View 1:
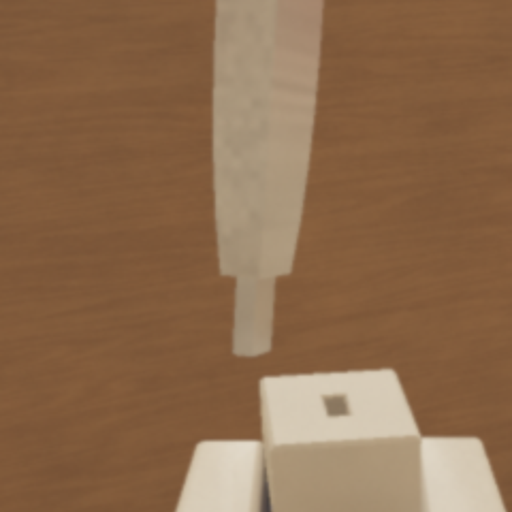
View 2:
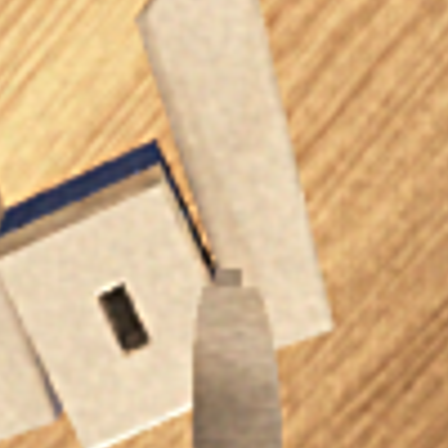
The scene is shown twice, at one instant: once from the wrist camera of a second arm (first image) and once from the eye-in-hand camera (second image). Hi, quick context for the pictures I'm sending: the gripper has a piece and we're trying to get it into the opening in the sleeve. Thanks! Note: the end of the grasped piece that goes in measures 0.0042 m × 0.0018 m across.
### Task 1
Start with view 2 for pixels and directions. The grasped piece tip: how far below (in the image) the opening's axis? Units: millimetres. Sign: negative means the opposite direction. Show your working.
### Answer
Tip at (227, 297), opening at (124, 319)
Gap along the axis ≈ 5.1 mm
Pushed straight in, it lands at (224, 284)
Its miss has a component of 33.7 px toward the top of the picture
Scale that way ≈ 14.95 px/mm
Offset = 33.7 / 14.95 = 2.3 mm
Answer: -2.3

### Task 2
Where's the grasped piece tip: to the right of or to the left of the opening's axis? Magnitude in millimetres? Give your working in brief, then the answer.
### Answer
Tip at (227, 297), opening at (124, 319)
Gap along the axis ≈ 5.1 mm
Pushed straight in, it lands at (224, 284)
Its miss has a component of 100.3 px right
Scale that way ≈ 14.97 px/mm
Offset = 100.3 / 14.97 = 6.7 mm
Answer: right, 6.7 mm

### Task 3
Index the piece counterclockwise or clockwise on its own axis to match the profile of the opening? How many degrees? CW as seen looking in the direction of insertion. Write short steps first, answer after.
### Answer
Across its tip, its midline runs from (213, 297) to (241, 297)
Matched to the opening, that would run from (215, 302) to (239, 292)
So it's rolled about 25° clockwise
Answer: counterclockwise, 25°

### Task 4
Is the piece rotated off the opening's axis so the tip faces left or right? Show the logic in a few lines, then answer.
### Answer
Tip at (227, 297)
20 mm back along its center line: (232, 434)
If it were straight, that would be at (242, 355)
The difference has a component of 9.5 px left
At about 17.17 px/mm, that's 9.5 / 17.17 = 0.6 mm
Its rear end leans asin(0.6 / 20) = 2° that way, so its tip points right
Answer: right

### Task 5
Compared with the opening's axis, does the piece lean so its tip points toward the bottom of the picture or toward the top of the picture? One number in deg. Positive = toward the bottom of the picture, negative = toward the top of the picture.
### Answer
-14

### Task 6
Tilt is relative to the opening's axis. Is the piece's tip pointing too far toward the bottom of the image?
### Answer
No
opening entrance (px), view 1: (336, 405)
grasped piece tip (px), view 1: (251, 352)
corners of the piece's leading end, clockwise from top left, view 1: (232, 354), (251, 348), (270, 350), (252, 356)
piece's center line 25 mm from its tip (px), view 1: (269, 38)
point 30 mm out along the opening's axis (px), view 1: (326, 38)
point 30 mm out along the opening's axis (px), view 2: (127, 412)
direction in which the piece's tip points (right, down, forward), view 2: [-0.02, -0.54, 0.84]
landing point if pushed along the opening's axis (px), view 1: (255, 407)

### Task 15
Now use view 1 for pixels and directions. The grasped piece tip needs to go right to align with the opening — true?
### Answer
yes
